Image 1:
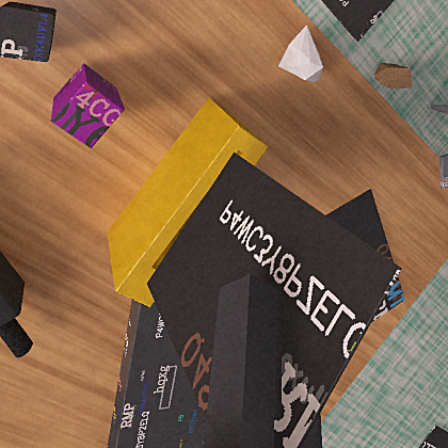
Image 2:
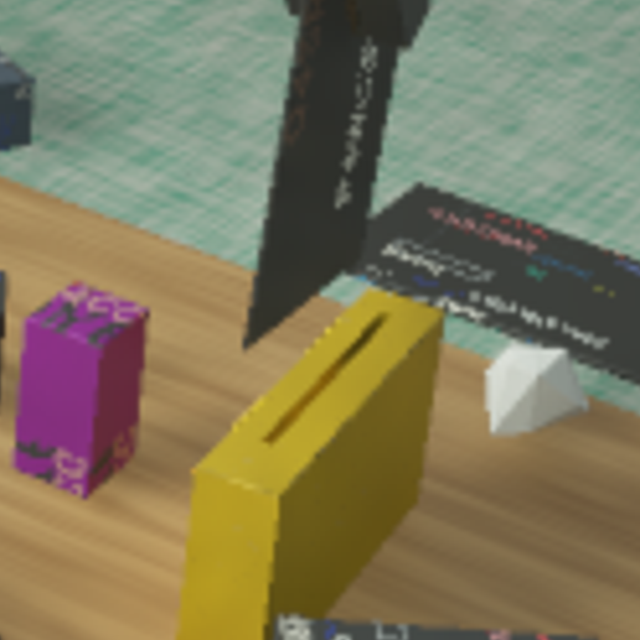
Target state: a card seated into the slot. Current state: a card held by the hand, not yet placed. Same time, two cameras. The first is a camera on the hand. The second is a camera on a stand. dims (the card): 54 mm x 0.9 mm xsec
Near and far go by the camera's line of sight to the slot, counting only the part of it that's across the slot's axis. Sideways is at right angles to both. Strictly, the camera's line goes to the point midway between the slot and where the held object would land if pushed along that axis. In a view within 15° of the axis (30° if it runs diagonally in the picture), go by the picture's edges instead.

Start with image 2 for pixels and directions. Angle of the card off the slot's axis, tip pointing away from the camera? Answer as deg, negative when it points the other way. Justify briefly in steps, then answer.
If it were straight, the card would be seen about 61° from end-on
It's seen about 66° from end-on
Its back end leans 66 - 61 = 5° further from the camera, so its tip points nearer to the camera
So: -5
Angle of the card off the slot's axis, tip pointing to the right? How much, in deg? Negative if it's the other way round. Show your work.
Tip at x=303, y=303
50 mm back along its center line: x=349, y=49
If it were straight, that would be at x=334, y=57
The difference has a component of 13.8 px to the right
At about 5.64 px/mm, that's 13.8 / 5.64 = 2.4 mm
Its back end leans asin(2.4 / 50) = 3° that way, so its tip points to the left
So: -3
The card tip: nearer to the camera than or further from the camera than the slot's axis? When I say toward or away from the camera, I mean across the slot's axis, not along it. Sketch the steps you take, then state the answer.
Image 2: tip at x=303, y=303, slot at x=329, y=375
Image 1: tip at x=192, y=216, slot at x=197, y=209
Let g be the gap along the axis, d the offset away from image 2's camera, and s the offset to the right in image 2
s ≈ -6.4 mm
In image 2 it looks 12.2 mm out along the axis: 0.86 g + 0.51 d = 12.2
In image 1 it looks 1.1 mm out along the axis: 0.52 g - 0.63 d + 0.58 s = 1.1
Solving: g = 12.6 mm, d = 2.7 mm
So: further
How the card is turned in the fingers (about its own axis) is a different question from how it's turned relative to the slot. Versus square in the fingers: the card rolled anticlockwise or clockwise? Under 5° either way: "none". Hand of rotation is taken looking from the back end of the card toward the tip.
none
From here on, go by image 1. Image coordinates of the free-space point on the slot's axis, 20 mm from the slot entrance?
x=212, y=236
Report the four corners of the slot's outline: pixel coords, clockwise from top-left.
x=238, y=150, x=243, y=153, x=156, y=269, x=151, y=267
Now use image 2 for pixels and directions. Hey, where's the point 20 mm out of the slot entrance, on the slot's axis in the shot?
x=341, y=280
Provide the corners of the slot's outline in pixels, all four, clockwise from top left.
x=381, y=311, x=393, y=315, x=272, y=445, x=260, y=440
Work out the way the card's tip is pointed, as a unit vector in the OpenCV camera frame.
[-0.13, 0.94, 0.31]
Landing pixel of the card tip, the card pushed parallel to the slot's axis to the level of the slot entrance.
x=296, y=362
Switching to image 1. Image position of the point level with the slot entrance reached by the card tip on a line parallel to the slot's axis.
x=184, y=200
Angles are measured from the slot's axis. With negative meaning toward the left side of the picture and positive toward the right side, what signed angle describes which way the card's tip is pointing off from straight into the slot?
-6°
